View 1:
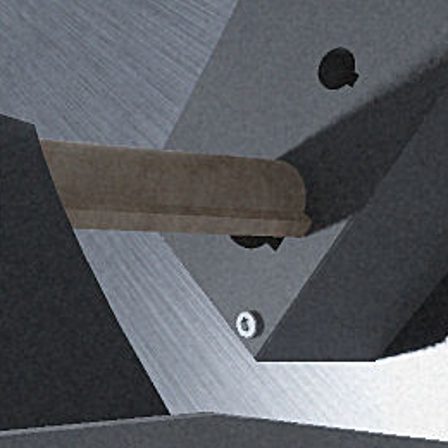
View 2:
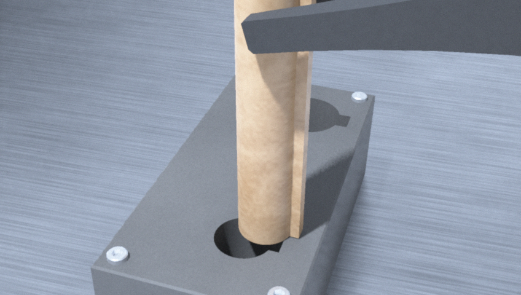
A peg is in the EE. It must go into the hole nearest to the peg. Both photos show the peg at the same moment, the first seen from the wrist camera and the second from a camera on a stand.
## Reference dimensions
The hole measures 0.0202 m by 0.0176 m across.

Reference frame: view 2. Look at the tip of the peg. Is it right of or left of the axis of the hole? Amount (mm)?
6.4 mm right
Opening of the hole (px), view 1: (250, 209)
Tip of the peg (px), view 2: (266, 224)
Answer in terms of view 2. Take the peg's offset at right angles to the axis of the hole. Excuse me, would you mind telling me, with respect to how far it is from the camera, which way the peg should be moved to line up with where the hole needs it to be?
Nearer the camera
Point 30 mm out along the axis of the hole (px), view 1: (143, 197)
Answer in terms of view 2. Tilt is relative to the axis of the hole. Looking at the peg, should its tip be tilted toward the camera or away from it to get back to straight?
toward
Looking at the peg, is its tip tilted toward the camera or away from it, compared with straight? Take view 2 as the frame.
away
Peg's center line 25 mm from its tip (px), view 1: (182, 191)
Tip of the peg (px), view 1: (276, 197)
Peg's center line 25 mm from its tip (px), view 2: (266, 158)
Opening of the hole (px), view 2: (243, 237)
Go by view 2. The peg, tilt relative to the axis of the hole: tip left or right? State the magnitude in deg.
1° right
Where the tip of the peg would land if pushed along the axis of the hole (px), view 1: (278, 197)
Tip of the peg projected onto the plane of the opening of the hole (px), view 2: (265, 226)
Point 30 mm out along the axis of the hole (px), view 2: (244, 152)
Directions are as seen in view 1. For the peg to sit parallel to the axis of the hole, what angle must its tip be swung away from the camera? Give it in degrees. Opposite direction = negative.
2
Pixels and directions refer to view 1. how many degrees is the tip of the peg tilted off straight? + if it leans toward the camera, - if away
+2°
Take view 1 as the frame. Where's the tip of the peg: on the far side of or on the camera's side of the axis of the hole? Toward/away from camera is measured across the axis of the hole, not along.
Camera's side
